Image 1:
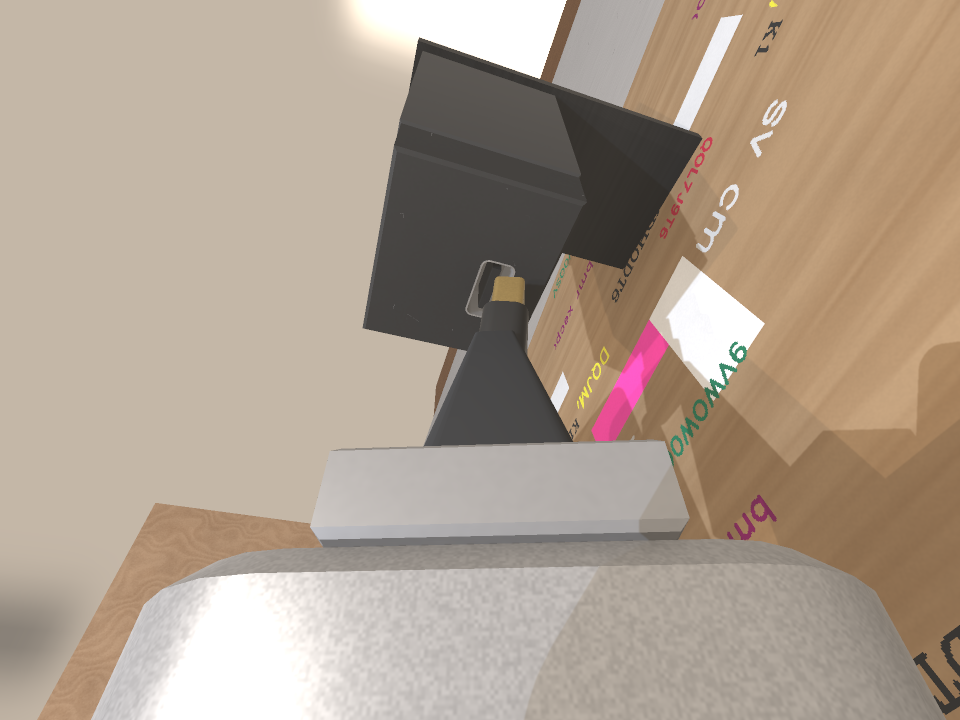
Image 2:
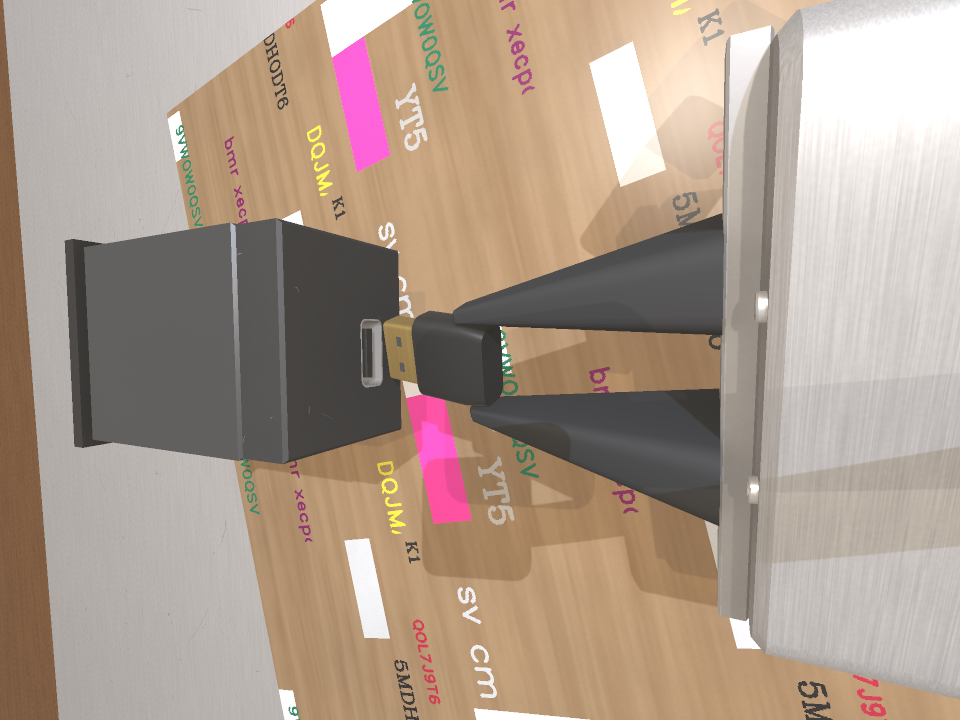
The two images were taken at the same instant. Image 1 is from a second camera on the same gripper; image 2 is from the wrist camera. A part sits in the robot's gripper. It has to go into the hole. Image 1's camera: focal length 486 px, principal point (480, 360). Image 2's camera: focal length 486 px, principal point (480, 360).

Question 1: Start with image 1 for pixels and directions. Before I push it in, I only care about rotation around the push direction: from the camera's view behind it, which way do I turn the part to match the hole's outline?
Clockwise
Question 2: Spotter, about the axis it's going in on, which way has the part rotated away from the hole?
Counterclockwise
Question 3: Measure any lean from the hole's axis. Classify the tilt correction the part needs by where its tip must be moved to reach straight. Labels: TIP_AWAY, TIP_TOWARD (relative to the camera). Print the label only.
TIP_AWAY
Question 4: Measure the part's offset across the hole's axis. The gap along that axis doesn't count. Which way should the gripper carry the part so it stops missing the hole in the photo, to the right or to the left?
It should carry it to the left.
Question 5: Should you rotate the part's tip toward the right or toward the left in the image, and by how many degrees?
Toward the left, 7°
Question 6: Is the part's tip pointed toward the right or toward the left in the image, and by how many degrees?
Toward the right, 7°
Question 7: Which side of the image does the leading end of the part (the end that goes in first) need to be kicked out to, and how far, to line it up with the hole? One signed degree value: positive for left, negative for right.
7°
